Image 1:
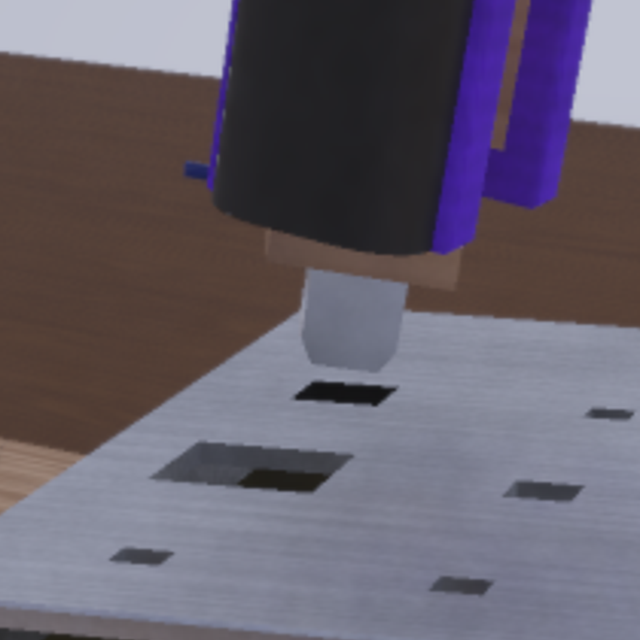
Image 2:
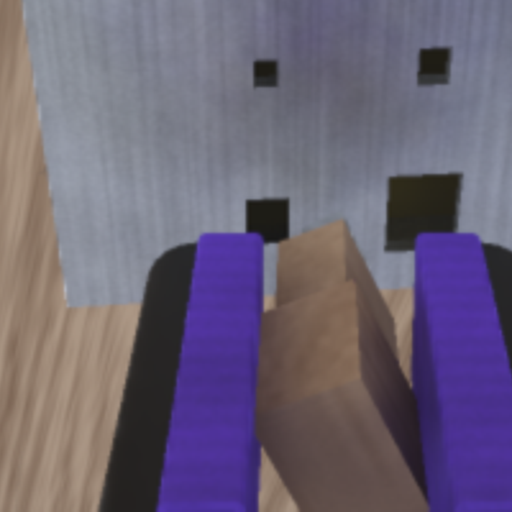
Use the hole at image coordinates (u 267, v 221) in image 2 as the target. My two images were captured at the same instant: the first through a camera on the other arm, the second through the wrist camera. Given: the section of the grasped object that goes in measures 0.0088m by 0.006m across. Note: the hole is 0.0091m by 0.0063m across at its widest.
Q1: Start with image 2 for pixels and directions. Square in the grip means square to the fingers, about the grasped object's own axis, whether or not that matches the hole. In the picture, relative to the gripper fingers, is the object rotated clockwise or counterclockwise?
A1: It's rotated counterclockwise.
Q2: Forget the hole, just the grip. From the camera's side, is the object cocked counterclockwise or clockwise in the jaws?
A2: counterclockwise
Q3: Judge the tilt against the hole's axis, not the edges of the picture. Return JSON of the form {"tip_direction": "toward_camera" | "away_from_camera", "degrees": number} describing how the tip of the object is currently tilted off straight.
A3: {"tip_direction": "away_from_camera", "degrees": 11}
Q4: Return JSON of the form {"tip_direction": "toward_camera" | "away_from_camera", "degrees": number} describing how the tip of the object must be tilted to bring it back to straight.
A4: {"tip_direction": "toward_camera", "degrees": 11}
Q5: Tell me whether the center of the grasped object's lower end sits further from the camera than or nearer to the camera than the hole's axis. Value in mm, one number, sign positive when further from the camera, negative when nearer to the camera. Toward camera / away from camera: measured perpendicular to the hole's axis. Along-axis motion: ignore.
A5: -3.1
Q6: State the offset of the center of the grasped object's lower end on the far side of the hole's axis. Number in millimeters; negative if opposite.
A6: -3.1
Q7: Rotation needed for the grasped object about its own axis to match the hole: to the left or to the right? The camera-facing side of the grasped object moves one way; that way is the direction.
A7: Right
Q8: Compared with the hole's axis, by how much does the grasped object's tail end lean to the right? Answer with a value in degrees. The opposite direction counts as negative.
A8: -4
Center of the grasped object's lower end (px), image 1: (343, 362)
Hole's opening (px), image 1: (345, 393)
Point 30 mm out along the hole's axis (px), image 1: (327, 92)
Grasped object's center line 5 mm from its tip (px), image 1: (351, 312)
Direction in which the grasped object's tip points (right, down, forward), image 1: [-0.22, 0.92, 0.32]
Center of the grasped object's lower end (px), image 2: (335, 233)
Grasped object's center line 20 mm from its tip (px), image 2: (339, 339)
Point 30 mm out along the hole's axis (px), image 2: (277, 415)
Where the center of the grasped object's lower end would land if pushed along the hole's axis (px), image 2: (331, 199)
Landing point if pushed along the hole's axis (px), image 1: (347, 424)
